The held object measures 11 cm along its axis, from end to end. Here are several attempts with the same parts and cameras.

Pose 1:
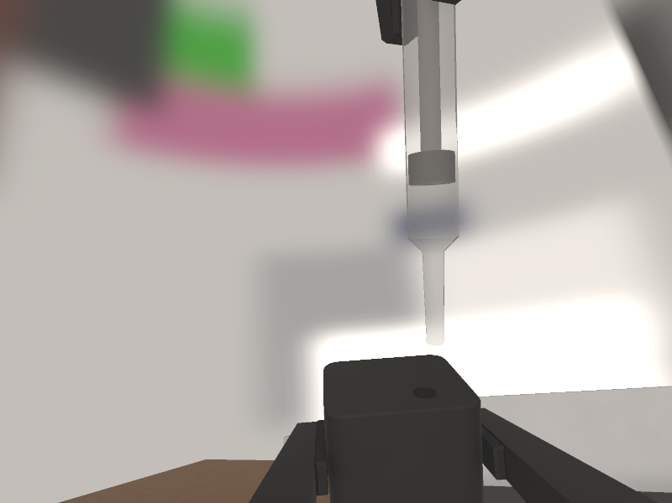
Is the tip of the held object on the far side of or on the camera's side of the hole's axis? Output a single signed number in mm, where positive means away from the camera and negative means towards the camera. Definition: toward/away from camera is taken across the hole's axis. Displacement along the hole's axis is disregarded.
+1
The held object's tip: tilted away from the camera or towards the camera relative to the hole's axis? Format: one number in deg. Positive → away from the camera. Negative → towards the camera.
-1
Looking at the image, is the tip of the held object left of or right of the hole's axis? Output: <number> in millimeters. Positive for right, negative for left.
+3
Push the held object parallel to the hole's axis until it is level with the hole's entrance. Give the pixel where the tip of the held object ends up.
[437, 390]
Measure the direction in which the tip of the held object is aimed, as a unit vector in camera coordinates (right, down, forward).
[0.04, 1.00, 0.08]

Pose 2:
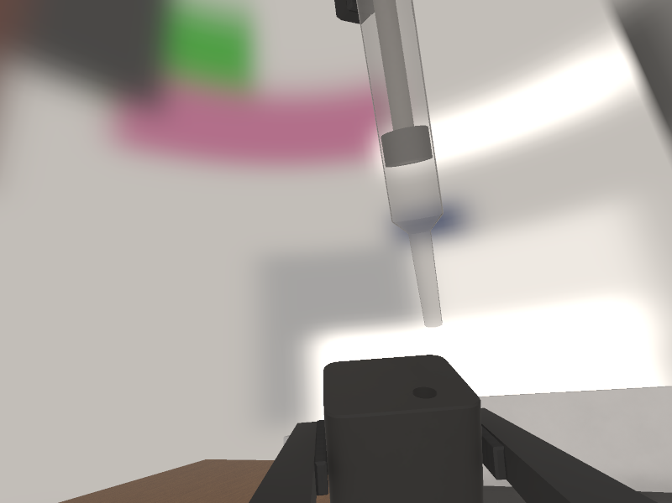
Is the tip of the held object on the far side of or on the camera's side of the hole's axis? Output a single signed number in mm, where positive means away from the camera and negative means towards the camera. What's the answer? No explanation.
0
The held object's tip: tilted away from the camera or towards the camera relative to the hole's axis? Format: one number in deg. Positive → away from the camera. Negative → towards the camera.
+3
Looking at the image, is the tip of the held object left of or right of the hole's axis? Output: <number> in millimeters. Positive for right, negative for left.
+2
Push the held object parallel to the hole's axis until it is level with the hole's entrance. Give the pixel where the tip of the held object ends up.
[436, 394]
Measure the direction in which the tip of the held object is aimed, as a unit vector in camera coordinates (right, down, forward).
[0.17, 0.98, 0.11]

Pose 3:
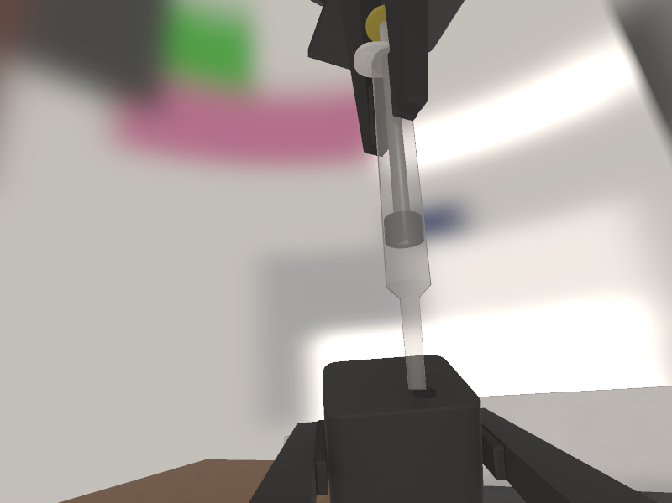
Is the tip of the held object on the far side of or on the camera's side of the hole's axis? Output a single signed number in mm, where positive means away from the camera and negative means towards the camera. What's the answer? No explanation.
-2
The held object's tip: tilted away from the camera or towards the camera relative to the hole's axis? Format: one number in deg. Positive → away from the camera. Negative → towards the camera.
-26
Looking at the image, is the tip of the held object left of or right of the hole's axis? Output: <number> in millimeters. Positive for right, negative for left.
-2
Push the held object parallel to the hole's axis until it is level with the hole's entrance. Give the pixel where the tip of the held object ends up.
[417, 396]
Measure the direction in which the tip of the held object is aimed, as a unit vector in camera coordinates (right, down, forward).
[0.01, 0.93, -0.36]

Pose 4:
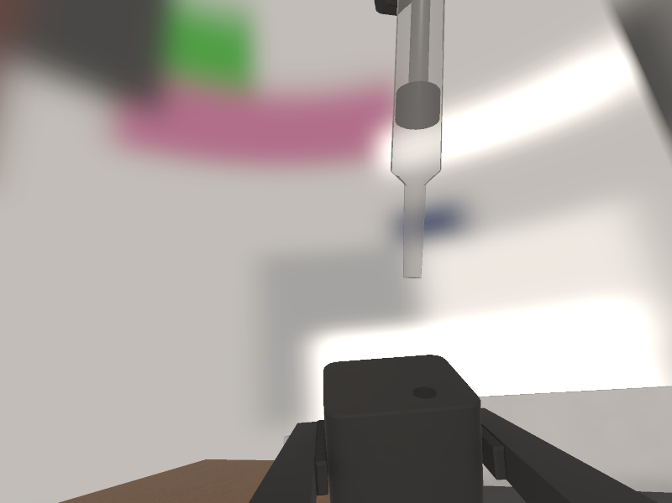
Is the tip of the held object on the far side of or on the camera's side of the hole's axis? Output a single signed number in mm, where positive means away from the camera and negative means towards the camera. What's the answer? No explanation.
-3
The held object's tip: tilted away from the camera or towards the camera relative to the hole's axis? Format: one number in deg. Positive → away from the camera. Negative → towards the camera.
-14
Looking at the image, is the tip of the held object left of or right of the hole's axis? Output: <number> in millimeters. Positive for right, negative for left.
-1
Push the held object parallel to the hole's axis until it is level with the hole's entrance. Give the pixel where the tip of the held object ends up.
[417, 399]
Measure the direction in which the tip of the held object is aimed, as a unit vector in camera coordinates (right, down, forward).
[-0.06, 0.99, -0.13]

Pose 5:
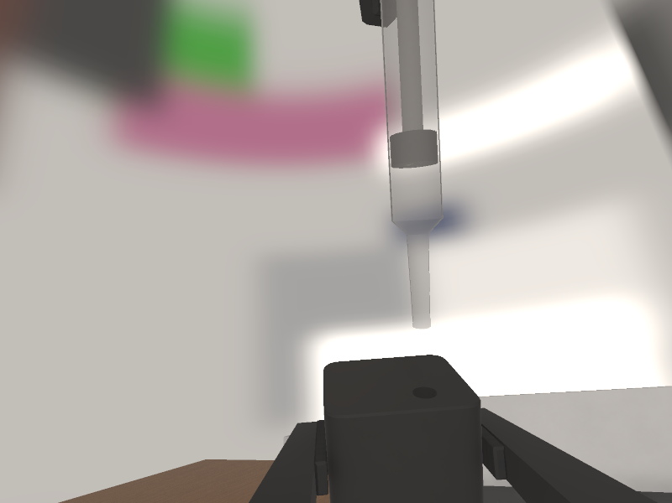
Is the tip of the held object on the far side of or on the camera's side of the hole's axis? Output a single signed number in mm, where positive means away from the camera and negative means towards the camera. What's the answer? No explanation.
0
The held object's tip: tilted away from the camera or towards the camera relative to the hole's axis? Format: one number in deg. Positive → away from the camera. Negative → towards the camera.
0
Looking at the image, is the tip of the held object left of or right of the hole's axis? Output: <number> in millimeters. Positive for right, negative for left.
0
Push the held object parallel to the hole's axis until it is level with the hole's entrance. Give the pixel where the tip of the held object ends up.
[424, 392]
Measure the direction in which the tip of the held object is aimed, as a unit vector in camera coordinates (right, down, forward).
[0.06, 0.99, 0.09]

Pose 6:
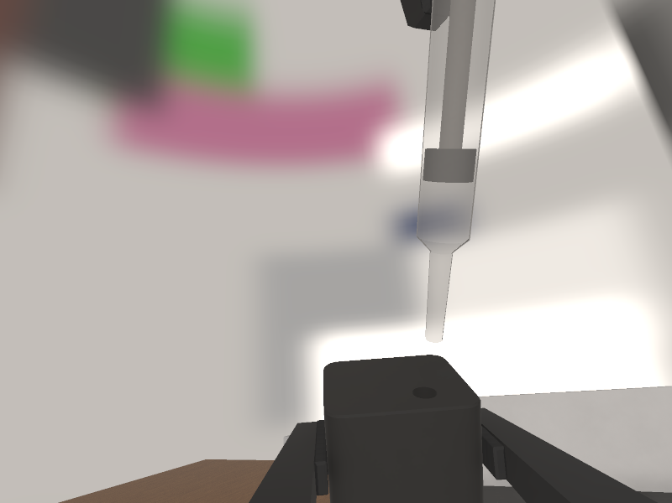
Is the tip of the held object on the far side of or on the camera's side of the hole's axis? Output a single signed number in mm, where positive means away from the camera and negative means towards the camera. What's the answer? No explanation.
+2
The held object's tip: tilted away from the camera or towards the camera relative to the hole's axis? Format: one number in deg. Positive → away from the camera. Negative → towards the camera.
+9
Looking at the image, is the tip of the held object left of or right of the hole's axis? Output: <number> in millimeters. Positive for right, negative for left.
+2
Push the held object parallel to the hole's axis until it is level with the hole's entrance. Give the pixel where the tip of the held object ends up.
[435, 388]
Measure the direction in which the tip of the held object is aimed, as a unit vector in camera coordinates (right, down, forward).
[-0.01, 0.96, 0.26]

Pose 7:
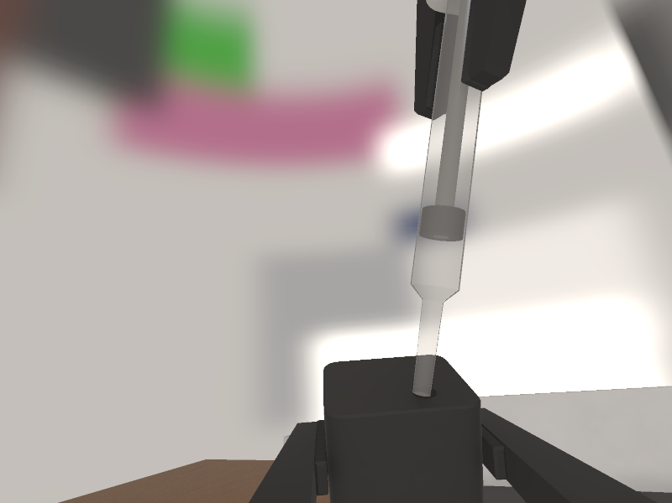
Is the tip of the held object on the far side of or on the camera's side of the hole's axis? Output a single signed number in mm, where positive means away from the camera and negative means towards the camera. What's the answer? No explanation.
-2
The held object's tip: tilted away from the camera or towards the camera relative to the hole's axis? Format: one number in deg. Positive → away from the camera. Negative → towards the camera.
-14
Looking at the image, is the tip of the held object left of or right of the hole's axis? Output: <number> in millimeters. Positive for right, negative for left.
-1
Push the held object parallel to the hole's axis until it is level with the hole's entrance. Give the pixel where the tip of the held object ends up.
[421, 397]
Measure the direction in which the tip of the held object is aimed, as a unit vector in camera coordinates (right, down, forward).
[-0.15, 0.98, -0.11]

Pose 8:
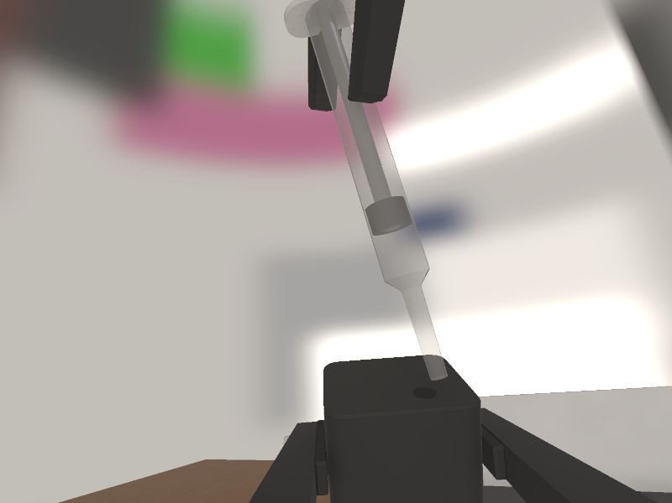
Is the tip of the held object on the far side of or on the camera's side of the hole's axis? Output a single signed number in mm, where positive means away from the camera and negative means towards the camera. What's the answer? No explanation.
0
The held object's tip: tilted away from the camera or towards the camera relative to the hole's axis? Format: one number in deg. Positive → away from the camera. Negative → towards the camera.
-12
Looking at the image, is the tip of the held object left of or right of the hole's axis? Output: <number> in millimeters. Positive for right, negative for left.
+3
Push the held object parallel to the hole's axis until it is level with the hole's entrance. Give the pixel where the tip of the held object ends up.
[439, 394]
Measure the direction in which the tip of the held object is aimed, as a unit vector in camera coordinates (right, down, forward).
[0.27, 0.95, -0.18]
